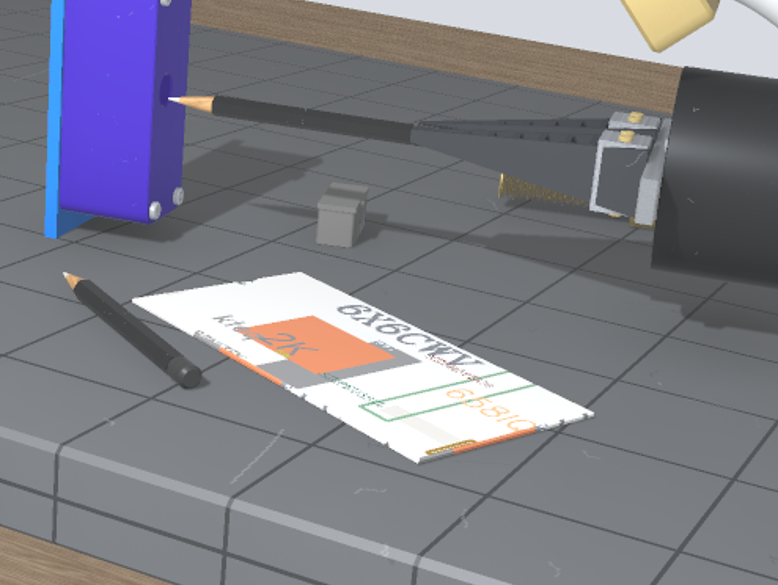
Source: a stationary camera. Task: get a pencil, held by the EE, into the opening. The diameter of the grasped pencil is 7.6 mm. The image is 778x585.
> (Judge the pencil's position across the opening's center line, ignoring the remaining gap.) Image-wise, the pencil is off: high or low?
Low

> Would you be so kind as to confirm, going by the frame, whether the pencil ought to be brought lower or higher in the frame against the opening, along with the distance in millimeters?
Higher, 3 mm

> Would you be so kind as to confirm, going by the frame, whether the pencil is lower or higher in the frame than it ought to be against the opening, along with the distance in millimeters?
Lower, 3 mm
